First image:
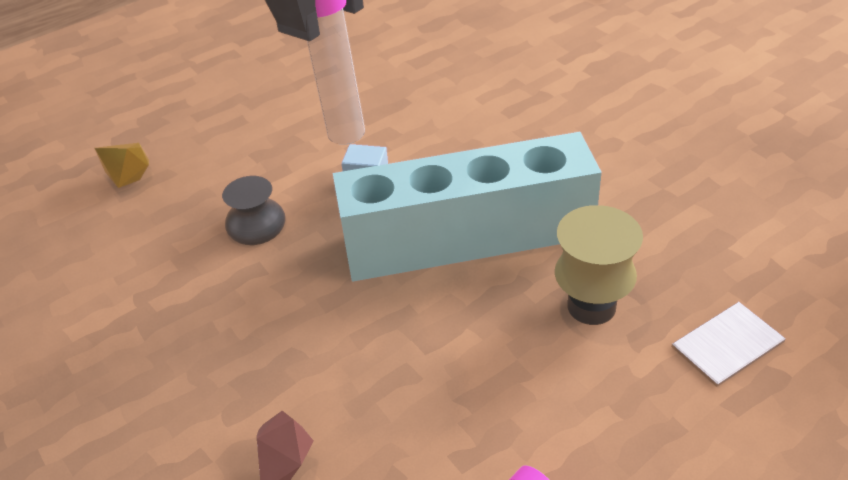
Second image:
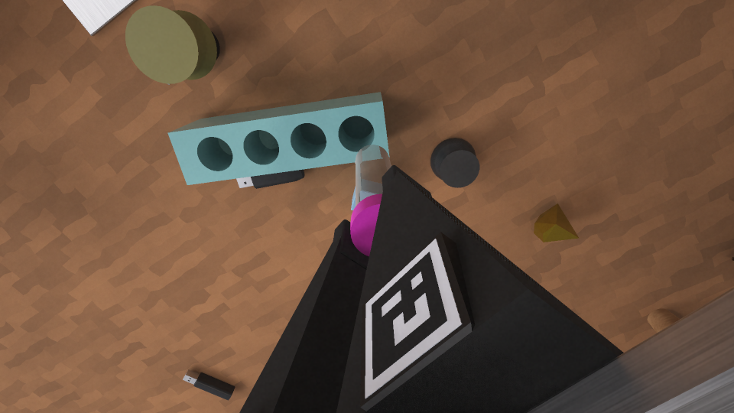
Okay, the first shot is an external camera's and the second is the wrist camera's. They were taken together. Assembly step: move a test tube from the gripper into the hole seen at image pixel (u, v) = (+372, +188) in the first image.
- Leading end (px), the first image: (346, 134)
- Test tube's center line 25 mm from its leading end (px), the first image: (337, 89)
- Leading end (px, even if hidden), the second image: (372, 160)
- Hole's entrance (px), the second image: (356, 134)
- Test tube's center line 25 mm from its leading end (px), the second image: (374, 178)
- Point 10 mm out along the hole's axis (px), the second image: (355, 138)
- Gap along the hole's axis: 29 mm
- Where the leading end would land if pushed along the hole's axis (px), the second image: (372, 146)
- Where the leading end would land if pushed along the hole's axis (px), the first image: (353, 180)
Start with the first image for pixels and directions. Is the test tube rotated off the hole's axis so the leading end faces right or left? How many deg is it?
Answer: 2° right
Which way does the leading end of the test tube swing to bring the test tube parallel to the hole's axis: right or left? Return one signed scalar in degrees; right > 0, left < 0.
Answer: -2
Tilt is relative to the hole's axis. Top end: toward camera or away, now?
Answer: away
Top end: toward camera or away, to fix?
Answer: toward
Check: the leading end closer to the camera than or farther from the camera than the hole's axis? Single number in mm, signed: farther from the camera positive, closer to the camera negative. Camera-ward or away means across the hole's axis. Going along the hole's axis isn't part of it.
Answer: +8
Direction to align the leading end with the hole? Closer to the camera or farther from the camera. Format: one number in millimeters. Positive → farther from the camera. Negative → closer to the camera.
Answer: -8
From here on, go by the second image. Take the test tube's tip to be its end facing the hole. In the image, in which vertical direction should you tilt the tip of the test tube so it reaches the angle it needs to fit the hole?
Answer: Down
